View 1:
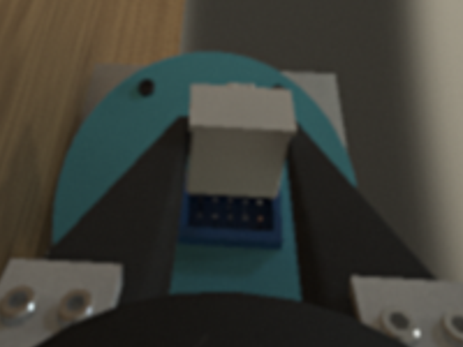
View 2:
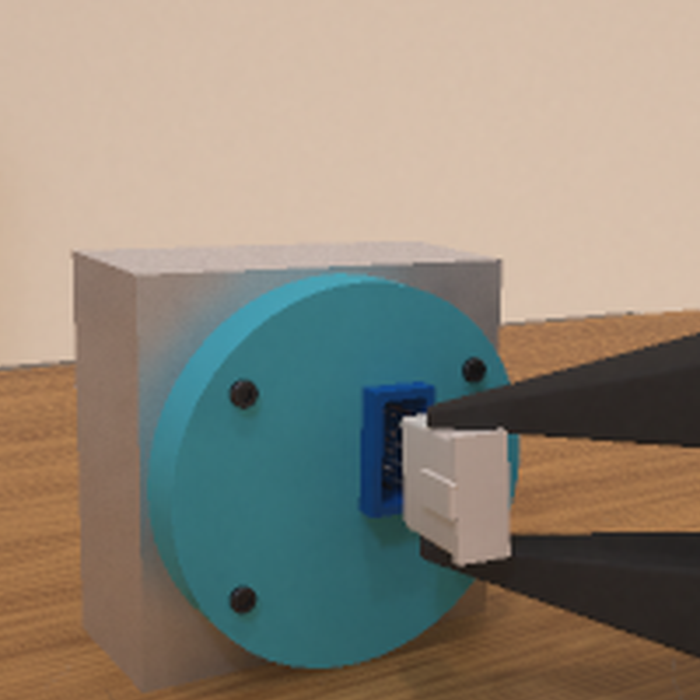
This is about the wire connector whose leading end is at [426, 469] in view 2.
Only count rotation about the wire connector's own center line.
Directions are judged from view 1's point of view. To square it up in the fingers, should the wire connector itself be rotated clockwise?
yes

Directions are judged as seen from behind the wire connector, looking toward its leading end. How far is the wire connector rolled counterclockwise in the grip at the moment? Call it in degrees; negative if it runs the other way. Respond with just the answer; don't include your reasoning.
3
